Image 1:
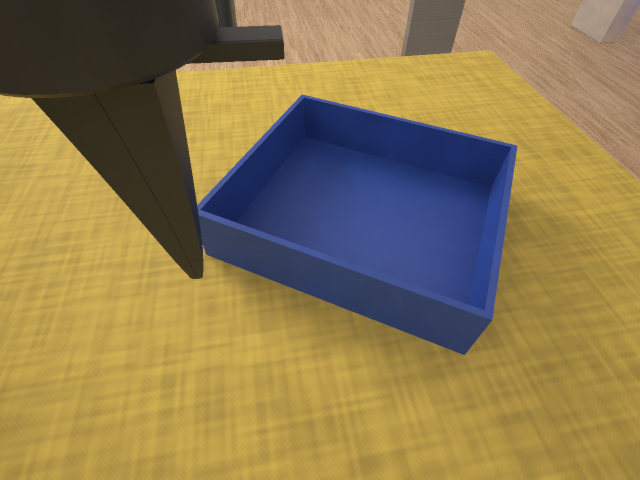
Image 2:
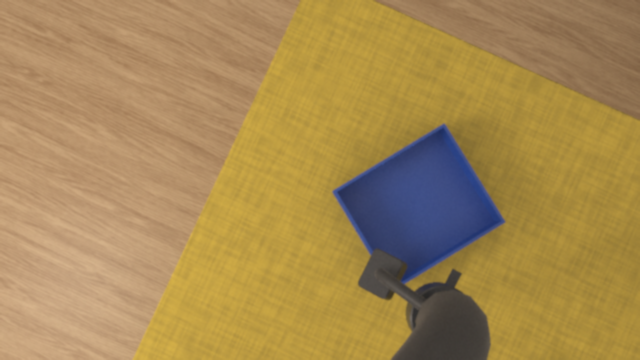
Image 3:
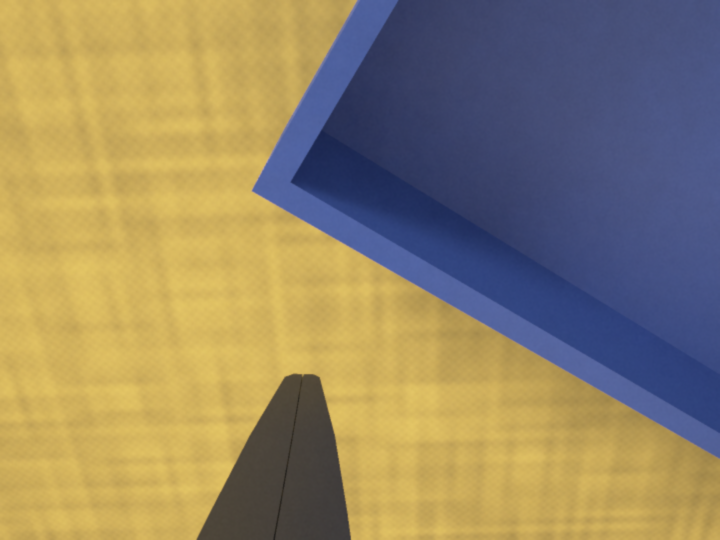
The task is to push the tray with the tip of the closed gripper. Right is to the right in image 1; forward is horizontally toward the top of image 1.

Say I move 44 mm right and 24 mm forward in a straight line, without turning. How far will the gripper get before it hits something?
About 34 mm
